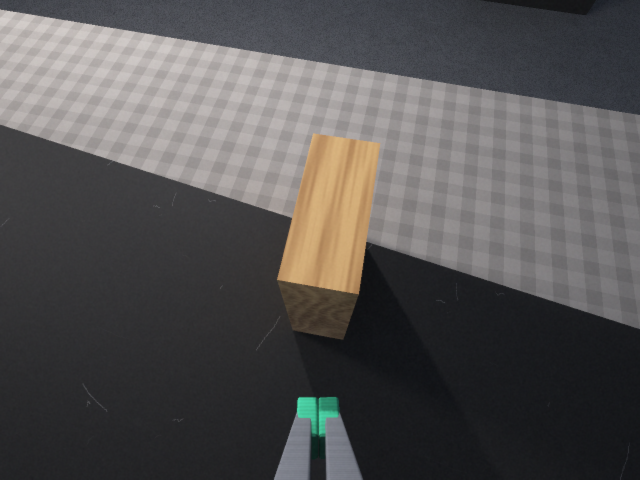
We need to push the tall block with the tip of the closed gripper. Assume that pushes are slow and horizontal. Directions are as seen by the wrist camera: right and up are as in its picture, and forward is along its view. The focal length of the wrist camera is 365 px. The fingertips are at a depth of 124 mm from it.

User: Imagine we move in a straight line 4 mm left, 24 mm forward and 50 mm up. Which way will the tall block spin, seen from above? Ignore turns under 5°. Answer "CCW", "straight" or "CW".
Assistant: CW

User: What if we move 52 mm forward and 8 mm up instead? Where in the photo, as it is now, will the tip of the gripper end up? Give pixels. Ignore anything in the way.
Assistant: (318, 340)

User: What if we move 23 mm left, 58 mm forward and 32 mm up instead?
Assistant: (272, 291)

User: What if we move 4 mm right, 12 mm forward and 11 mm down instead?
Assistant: (328, 421)

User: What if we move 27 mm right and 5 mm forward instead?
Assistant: (394, 401)

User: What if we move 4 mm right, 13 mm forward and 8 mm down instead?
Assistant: (328, 414)

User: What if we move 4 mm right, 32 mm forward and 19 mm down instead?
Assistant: (326, 417)

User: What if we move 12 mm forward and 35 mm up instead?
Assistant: (318, 299)
